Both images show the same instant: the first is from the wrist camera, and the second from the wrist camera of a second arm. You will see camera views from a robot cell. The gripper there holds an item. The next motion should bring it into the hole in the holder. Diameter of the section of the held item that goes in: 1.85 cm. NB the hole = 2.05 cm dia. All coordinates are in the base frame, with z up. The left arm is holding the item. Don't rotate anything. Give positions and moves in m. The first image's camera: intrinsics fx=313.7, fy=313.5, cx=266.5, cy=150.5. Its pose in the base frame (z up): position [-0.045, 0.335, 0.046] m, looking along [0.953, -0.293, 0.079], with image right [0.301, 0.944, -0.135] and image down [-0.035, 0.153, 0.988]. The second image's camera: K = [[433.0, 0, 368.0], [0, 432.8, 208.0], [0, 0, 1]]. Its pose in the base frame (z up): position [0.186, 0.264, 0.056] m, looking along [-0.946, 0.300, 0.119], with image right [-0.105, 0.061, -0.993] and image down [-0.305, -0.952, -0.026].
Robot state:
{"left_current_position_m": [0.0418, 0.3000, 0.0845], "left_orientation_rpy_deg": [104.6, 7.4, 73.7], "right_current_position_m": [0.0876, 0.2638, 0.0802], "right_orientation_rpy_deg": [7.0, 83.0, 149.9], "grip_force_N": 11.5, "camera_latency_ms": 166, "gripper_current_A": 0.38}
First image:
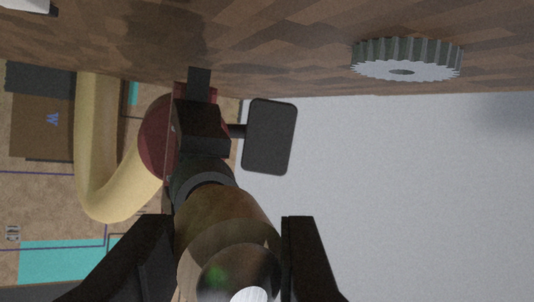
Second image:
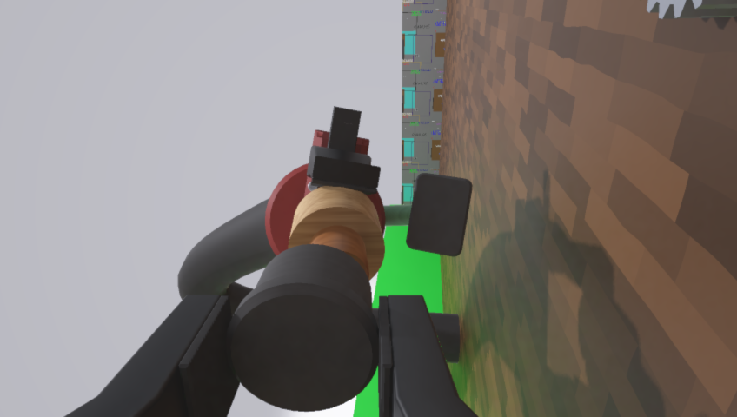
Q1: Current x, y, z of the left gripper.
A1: [0.0418, 0.3000, 0.0845]
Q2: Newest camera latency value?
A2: 166 ms
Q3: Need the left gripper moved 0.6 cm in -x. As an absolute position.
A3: [0.0358, 0.3000, 0.0845]
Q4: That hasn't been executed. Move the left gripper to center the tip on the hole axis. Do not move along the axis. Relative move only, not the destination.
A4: [0.0018, 0.0014, 0.0047]
